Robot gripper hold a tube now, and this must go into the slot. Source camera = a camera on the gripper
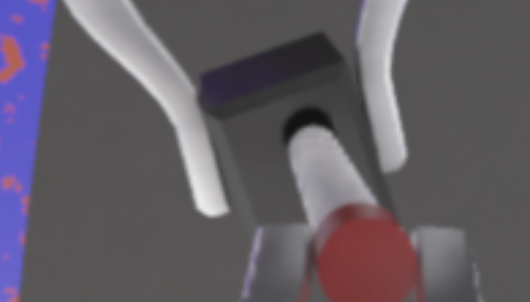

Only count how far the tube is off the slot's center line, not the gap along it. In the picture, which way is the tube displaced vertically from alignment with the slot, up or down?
Down
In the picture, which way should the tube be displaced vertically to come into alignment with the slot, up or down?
Up
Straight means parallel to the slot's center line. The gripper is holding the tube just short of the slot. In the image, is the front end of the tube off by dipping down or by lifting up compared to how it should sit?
down
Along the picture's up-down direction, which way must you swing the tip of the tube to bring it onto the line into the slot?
Upward
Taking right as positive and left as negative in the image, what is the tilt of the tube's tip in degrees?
2°
